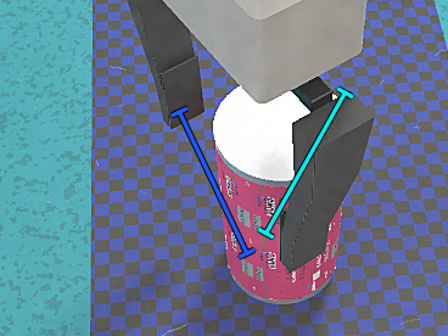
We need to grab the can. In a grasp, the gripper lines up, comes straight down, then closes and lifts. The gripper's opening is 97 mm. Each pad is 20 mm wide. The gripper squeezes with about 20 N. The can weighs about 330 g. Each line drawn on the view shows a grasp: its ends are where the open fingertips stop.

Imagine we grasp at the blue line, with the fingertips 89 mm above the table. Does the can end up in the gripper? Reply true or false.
false
